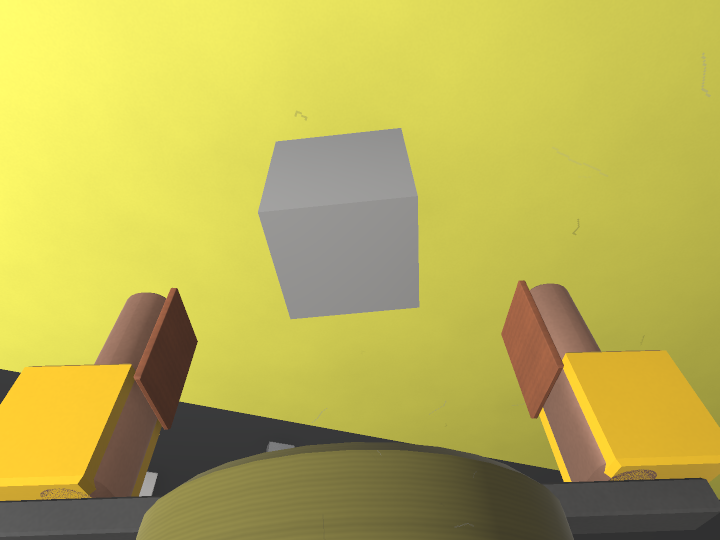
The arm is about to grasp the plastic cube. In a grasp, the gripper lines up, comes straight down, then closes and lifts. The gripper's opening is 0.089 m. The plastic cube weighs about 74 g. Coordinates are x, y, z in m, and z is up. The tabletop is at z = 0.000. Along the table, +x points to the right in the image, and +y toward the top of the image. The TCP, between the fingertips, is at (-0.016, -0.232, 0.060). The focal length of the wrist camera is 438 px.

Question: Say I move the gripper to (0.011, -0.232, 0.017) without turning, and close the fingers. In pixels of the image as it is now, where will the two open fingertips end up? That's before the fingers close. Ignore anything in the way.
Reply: (299, 222) and (550, 218)

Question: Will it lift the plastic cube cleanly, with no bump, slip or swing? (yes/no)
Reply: no

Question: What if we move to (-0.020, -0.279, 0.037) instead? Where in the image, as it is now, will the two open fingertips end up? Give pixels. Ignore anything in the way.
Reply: (226, 353) and (455, 347)

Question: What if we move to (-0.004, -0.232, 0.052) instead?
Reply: (239, 292) and (542, 285)

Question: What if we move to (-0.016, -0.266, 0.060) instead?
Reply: (216, 384) and (484, 377)

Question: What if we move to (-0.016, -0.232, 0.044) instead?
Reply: (202, 275) and (493, 269)

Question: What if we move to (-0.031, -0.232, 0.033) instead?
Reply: (164, 254) and (439, 248)

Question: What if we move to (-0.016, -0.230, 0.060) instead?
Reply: (187, 311) and (510, 303)

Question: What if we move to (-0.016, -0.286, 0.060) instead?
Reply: (227, 418) and (475, 410)

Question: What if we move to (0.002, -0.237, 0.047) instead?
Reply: (264, 291) and (550, 284)
